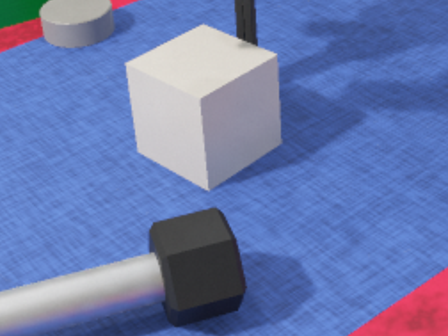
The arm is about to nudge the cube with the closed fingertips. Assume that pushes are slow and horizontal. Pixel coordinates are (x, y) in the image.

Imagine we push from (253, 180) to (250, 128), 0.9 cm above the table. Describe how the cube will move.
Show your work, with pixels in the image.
In the image, it goes mostly up.
The center of mass is at (205, 104). Projected to the push's height, it's at (208, 135).
The push's line passes right of the center of mass.
Pushing up, right of the center of mass, turns it counterclockwise.
Answer: It slides, and turns counterclockwise by about 30° (seen from above).
